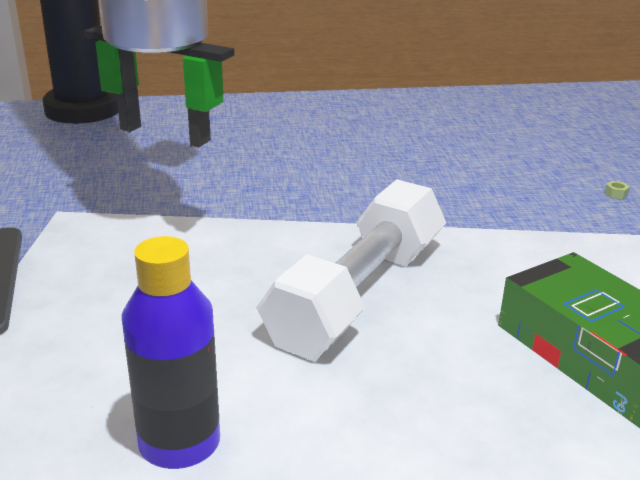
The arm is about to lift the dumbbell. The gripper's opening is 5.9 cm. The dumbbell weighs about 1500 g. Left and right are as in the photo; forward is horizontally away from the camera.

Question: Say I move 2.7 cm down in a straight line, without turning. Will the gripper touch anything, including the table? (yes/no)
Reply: no
